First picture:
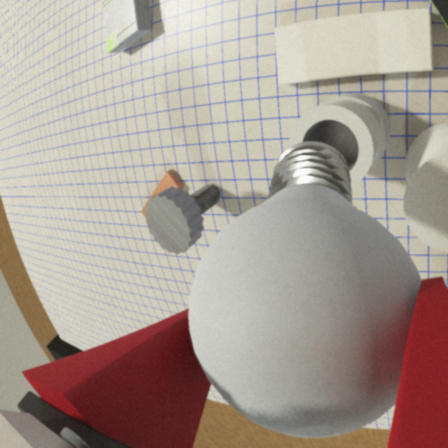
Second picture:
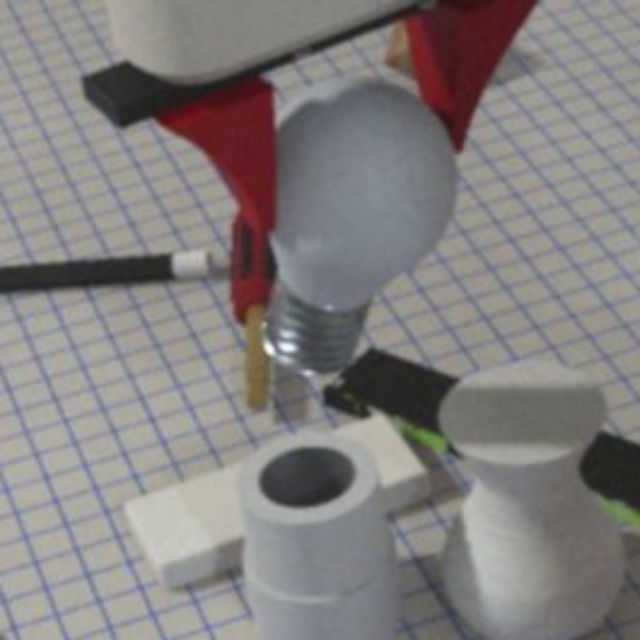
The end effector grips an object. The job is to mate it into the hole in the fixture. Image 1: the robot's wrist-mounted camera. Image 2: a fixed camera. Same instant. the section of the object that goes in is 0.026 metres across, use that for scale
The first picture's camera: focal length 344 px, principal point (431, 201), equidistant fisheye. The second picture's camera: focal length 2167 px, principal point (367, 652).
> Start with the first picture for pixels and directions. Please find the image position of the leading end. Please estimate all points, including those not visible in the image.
(311, 174)
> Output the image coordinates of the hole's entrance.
(329, 149)
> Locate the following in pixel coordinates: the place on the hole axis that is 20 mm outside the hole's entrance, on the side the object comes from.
(315, 160)
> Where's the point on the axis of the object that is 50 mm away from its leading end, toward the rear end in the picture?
(308, 293)
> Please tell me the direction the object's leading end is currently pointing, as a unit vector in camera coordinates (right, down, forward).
[-0.25, -0.58, 0.77]
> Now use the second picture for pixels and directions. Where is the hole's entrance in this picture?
(307, 476)
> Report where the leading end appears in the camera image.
(307, 343)
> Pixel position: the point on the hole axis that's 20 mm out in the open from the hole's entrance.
(298, 419)
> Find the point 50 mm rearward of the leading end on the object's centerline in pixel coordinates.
(350, 201)
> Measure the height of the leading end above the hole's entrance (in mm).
42.0 mm
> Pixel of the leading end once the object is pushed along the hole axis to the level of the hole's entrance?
(326, 468)
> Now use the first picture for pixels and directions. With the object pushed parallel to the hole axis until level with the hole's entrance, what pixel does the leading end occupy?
(342, 146)
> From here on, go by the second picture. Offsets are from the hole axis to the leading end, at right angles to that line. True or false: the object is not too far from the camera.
False
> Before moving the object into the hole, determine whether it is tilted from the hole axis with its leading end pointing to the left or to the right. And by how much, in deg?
Left, 18 degrees
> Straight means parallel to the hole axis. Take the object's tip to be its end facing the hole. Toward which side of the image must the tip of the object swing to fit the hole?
Right
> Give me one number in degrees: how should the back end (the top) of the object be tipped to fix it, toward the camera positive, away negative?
-12°
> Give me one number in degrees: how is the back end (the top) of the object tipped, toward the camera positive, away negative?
+12°
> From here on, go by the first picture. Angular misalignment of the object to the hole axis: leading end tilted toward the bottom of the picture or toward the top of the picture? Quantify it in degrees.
Up, 15 degrees
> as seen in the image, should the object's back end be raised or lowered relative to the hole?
it should be raised.
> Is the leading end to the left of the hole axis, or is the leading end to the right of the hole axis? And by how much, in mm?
Right, 6.1 mm
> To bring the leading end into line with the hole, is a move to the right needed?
No
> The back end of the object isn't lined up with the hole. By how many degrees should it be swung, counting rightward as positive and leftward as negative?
-15°
